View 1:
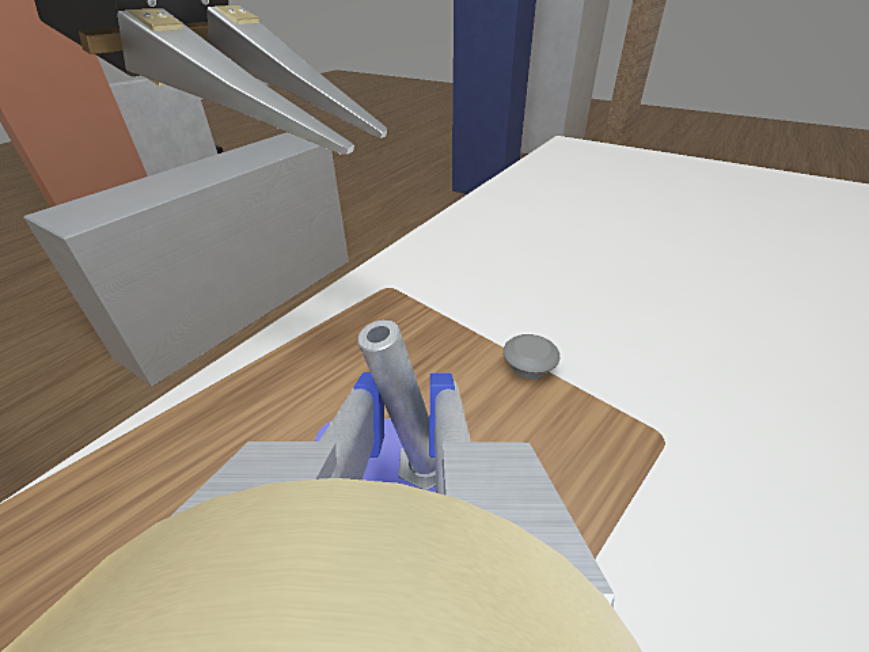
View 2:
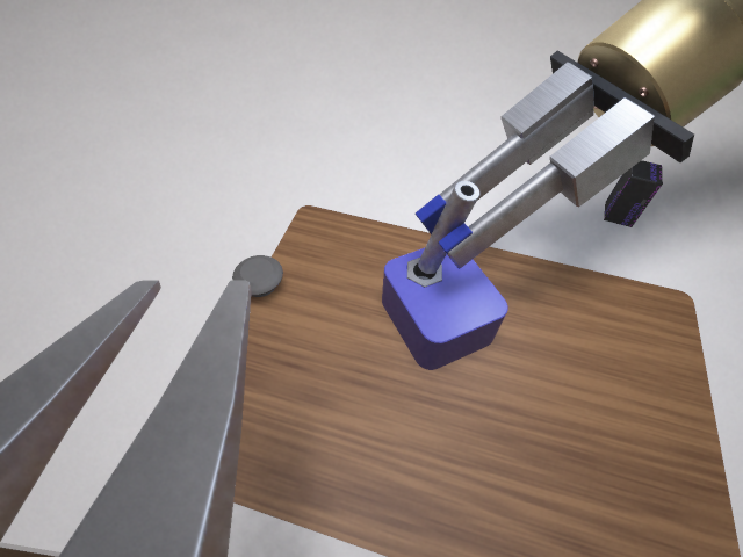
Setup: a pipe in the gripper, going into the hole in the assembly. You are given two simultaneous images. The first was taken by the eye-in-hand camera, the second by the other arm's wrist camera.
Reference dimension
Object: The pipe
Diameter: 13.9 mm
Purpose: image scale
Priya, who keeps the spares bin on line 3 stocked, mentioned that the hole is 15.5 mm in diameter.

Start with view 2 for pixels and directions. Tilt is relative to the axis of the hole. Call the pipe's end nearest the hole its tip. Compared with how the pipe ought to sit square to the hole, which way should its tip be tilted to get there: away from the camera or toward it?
Toward it

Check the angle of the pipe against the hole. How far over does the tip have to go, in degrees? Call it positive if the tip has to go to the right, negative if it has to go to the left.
+9°

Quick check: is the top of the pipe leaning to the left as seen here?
No.

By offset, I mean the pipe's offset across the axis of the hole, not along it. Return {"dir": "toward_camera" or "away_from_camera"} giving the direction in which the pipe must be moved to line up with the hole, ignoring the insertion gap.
{"dir": "toward_camera"}

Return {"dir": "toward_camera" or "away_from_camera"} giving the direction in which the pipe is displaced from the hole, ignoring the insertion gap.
{"dir": "away_from_camera"}
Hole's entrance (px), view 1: (426, 461)
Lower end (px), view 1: (425, 459)
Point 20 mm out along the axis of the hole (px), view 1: (424, 432)
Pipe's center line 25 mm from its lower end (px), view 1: (413, 425)
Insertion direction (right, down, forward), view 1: [0.01, 0.78, 0.62]
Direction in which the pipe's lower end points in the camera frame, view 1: [0.19, 0.73, 0.66]
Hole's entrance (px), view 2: (424, 270)
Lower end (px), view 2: (428, 265)
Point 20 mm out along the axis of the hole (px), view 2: (428, 251)
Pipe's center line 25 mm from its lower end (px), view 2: (439, 244)
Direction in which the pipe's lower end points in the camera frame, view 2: [-0.16, 0.49, 0.86]
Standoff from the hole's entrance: 5 mm
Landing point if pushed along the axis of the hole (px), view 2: (427, 269)
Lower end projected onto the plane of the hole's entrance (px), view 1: (426, 465)
